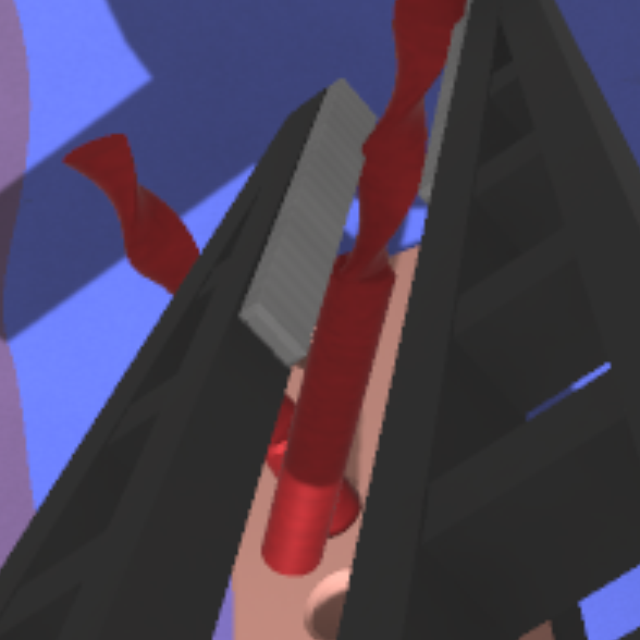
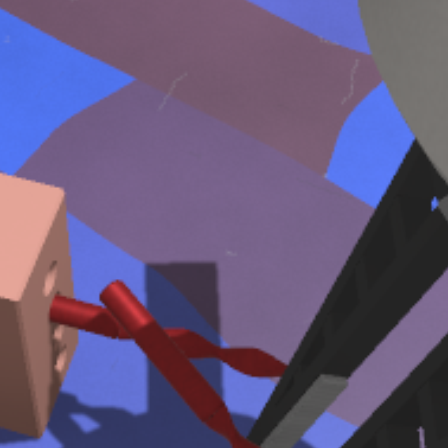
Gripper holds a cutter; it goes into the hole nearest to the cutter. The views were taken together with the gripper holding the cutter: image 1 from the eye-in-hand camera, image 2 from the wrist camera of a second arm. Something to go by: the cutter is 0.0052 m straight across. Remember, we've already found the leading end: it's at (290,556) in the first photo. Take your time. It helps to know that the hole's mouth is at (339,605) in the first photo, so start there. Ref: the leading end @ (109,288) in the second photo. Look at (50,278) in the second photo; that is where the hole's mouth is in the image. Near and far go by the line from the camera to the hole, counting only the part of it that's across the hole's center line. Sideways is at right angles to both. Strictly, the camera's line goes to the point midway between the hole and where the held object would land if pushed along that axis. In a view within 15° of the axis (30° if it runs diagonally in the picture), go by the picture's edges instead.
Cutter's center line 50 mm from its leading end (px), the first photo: (425,28)
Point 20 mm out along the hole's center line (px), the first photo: (248,476)
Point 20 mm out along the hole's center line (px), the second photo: (158,307)
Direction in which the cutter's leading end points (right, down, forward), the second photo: [-0.62, -0.75, 0.22]
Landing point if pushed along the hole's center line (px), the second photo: (50,272)
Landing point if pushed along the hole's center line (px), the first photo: (339,624)

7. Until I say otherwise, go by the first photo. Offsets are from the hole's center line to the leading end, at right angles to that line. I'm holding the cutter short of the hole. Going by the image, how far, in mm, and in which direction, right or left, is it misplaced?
0.9 mm, left

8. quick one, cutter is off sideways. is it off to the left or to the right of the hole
to the left

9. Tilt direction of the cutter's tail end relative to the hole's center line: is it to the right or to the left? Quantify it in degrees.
Right, 33.7°

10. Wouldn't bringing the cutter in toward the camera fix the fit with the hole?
No

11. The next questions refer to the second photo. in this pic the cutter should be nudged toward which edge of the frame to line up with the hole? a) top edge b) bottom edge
b

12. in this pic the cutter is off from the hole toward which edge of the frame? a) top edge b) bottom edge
a
